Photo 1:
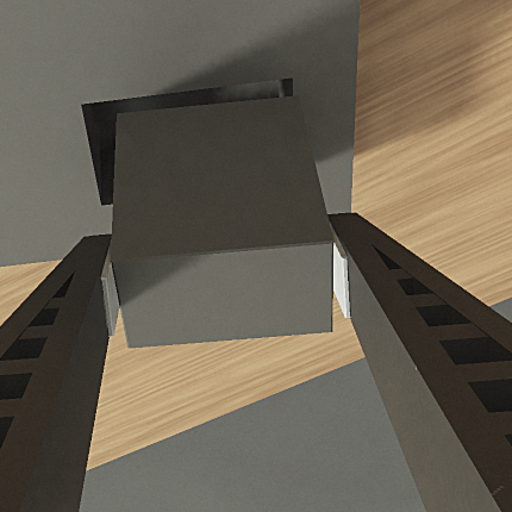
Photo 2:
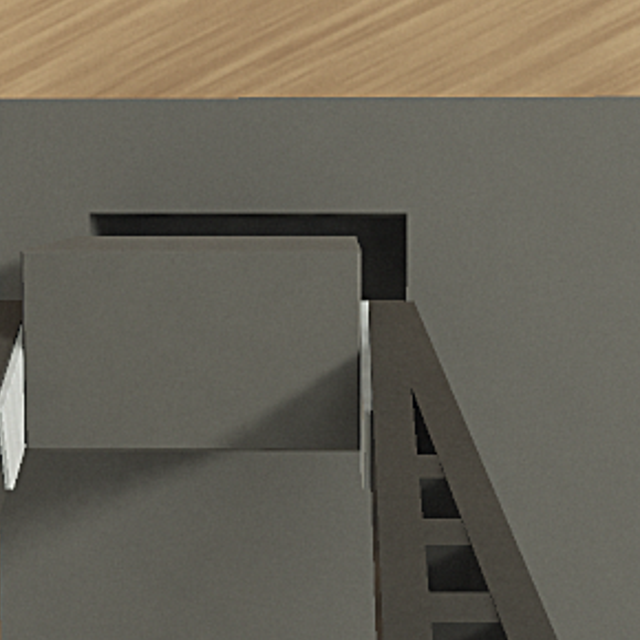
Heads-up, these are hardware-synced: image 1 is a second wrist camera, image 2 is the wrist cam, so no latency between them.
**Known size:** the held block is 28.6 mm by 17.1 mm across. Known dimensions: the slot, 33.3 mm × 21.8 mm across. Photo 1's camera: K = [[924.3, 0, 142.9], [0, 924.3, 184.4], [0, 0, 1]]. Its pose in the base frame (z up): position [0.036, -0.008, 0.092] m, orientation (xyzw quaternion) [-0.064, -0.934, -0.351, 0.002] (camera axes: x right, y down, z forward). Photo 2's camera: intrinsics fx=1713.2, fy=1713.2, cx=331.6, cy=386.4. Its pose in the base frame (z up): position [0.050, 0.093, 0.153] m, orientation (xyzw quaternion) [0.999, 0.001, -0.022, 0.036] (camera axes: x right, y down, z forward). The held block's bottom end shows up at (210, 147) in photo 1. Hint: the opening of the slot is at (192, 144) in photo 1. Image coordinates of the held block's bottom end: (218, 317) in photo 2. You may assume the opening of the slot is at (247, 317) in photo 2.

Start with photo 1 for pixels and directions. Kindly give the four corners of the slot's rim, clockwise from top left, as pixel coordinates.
(81, 104), (292, 77), (294, 182), (101, 205)
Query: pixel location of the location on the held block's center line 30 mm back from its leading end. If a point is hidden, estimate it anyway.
(223, 275)
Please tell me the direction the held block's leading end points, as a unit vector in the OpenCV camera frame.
[0.00, -0.62, 0.78]
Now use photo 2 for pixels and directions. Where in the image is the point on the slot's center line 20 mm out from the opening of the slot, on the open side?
(227, 323)
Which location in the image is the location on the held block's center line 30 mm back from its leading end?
(195, 346)
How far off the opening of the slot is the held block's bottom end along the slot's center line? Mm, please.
1.2 mm
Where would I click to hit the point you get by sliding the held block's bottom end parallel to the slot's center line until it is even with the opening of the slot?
(219, 317)
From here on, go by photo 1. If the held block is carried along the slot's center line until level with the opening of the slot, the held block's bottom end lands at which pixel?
(210, 142)
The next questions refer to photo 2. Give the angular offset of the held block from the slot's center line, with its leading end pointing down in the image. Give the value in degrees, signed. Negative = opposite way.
-3.1
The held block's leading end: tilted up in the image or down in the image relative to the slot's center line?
Up
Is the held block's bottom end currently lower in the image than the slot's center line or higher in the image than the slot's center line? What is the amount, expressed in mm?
0.0 mm
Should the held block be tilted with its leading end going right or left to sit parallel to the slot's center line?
Right
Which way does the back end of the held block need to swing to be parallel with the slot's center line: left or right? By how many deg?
Left, 2.5°
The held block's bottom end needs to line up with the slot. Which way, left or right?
Right
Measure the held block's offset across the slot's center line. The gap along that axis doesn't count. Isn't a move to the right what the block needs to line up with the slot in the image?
Yes
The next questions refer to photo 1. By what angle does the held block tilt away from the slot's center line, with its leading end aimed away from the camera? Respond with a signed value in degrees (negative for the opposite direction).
3.2
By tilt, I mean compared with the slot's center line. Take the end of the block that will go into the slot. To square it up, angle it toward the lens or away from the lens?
Toward the lens
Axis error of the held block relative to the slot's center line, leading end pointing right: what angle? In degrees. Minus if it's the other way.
2.4
